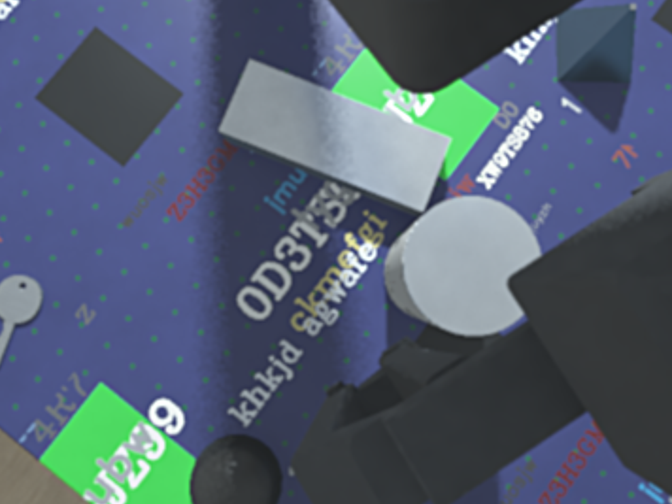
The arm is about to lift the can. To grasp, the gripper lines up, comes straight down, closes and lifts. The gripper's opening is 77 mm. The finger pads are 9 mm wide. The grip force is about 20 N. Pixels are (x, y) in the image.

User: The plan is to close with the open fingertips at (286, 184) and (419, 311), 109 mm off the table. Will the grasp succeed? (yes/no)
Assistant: no
